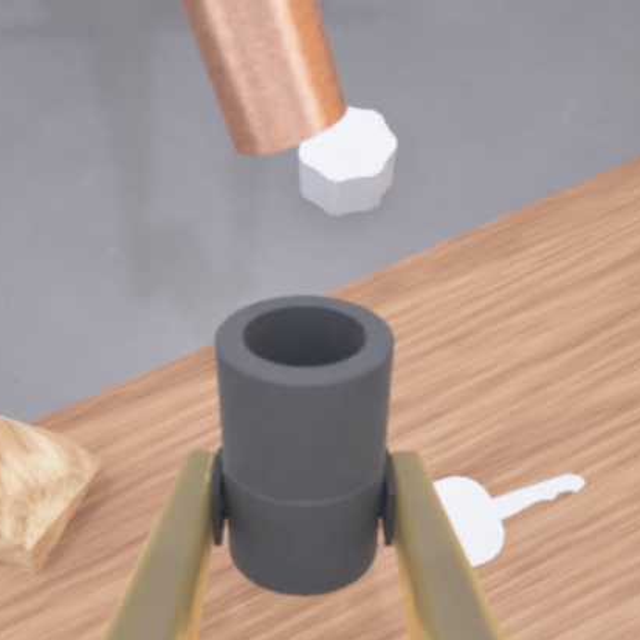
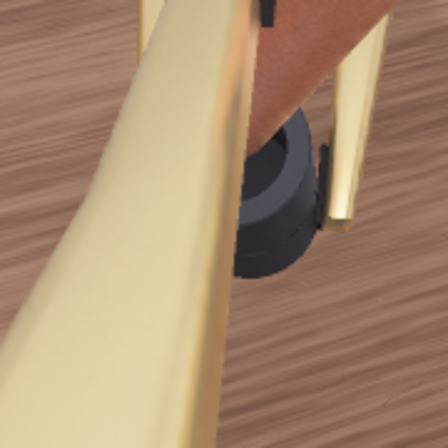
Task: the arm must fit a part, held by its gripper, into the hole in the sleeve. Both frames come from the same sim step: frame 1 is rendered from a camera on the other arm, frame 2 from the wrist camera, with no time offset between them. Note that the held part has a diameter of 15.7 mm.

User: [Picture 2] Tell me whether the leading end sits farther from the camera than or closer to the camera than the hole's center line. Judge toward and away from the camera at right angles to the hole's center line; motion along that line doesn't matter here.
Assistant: Closer
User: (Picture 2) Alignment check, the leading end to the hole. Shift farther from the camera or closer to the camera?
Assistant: Farther
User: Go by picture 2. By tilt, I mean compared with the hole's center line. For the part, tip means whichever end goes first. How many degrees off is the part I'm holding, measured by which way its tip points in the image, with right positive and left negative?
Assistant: -17°
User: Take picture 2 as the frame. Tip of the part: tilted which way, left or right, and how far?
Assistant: 17° to the left
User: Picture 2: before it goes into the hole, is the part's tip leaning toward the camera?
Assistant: no
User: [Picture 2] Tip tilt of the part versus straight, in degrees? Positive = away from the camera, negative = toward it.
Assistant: +7°
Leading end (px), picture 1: (290, 127)
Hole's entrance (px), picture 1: (304, 334)
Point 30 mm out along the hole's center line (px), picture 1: (306, 128)
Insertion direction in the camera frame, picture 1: [0.00, 0.79, 0.62]
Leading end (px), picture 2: (225, 109)
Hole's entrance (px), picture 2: (232, 148)
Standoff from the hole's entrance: 29.4 mm
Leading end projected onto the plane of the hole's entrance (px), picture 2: (242, 163)
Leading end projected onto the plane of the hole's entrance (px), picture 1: (291, 326)
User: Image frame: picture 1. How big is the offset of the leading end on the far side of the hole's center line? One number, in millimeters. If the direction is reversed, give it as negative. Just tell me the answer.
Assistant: +2.6
